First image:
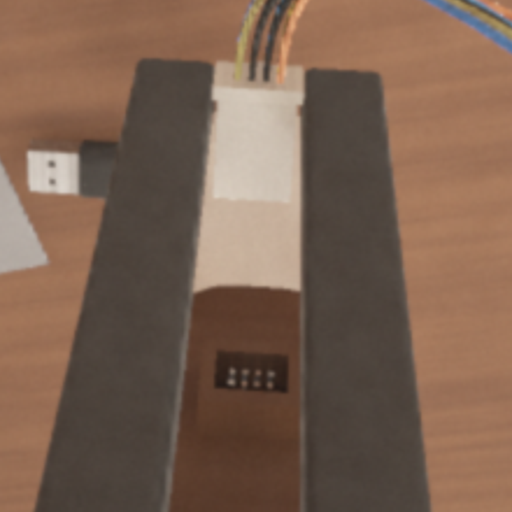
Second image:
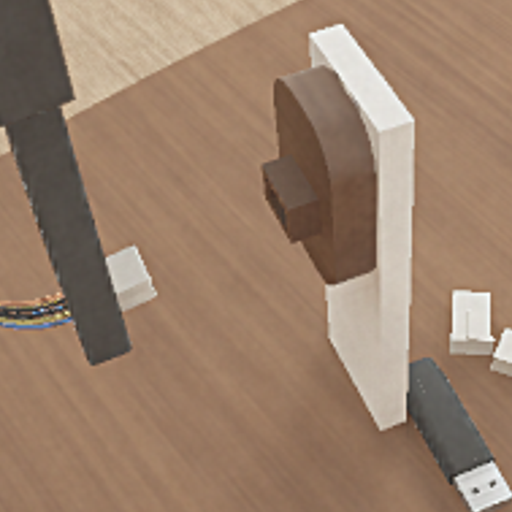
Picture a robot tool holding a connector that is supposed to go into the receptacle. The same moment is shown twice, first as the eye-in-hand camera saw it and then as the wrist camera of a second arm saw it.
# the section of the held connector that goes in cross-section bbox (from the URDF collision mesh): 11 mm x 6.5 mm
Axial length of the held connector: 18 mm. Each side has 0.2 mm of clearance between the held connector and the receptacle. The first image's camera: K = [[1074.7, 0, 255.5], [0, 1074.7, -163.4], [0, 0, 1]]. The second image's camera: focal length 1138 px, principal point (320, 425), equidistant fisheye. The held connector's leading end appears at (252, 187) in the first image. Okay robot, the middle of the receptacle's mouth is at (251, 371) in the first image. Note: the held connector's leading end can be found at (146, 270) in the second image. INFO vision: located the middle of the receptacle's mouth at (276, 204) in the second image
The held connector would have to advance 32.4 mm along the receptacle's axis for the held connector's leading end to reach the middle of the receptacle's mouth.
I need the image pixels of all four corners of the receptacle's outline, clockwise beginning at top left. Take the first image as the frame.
(216, 350), (288, 354), (288, 393), (213, 388)

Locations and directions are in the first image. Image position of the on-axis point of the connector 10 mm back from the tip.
(255, 127)

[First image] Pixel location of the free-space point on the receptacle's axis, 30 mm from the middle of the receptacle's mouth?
(260, 223)

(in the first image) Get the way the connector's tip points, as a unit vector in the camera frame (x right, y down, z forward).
[-0.05, 0.95, 0.30]

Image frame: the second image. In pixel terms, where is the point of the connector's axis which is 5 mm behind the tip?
(125, 279)

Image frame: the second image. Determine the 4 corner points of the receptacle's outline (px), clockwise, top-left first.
(265, 177), (284, 210), (286, 230), (268, 198)

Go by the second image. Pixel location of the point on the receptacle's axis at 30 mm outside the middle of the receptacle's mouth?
(150, 248)

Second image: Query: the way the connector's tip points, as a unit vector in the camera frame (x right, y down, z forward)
[0.91, -0.42, 0.07]

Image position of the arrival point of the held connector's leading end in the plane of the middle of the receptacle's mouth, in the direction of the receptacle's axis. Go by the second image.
(280, 221)

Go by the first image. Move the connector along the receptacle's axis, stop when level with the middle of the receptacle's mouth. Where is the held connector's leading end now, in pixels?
(243, 346)

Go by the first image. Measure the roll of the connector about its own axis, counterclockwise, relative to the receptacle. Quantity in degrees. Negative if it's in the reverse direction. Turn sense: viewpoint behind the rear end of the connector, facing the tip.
0

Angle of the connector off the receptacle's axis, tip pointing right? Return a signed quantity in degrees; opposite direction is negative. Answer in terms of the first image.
0

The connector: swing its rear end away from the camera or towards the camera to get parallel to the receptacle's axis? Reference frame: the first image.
Towards

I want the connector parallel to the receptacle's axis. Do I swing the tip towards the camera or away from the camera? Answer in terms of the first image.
Away

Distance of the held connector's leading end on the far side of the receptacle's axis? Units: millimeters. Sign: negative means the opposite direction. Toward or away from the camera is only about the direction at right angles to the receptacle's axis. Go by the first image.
4

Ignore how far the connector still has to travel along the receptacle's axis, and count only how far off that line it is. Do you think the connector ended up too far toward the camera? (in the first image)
No

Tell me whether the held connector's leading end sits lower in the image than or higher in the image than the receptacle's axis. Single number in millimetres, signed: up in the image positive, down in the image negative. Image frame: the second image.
-4
